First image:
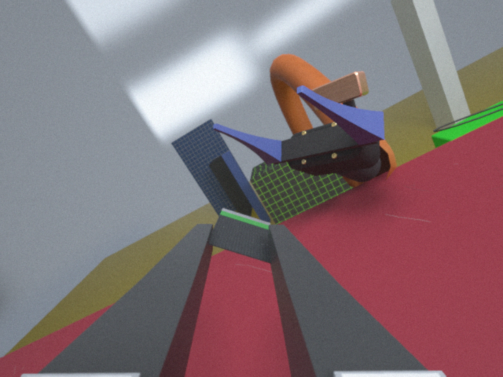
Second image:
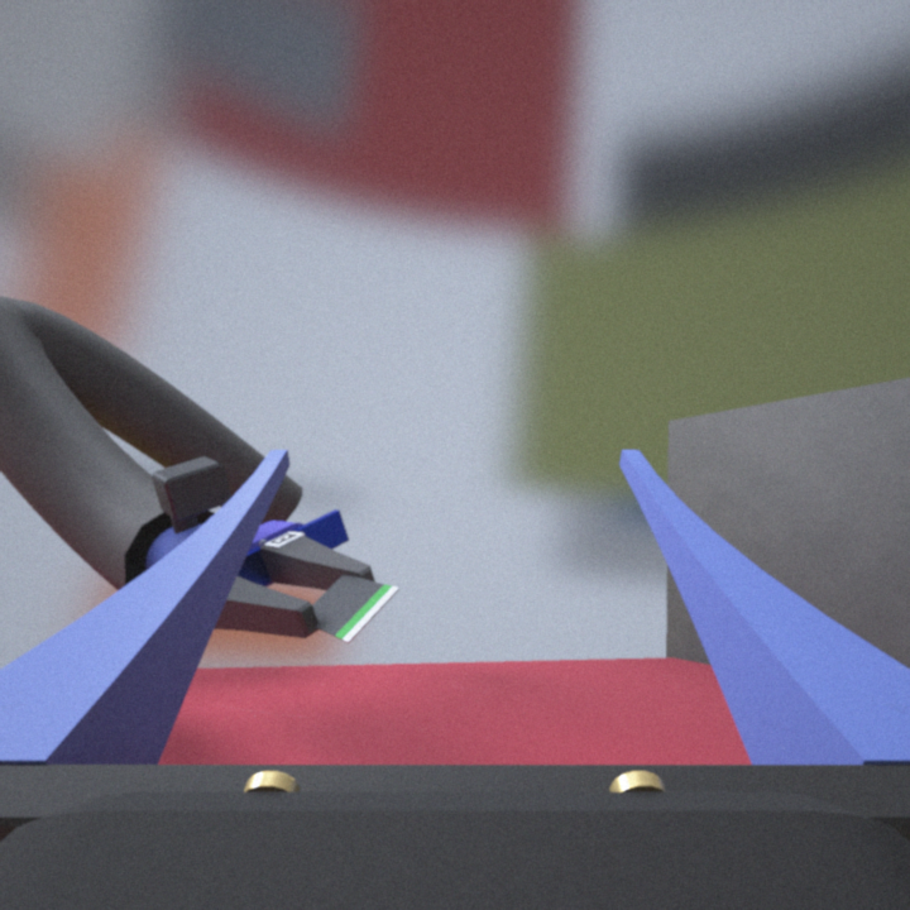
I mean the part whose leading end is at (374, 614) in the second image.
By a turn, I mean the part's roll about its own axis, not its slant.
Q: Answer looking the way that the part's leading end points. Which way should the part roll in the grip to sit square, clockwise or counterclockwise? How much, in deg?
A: Counterclockwise, 16°
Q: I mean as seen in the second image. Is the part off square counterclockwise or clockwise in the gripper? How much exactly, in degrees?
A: Counterclockwise, 16°
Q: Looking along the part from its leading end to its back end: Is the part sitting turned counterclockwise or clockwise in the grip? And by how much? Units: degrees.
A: Counterclockwise, 16°
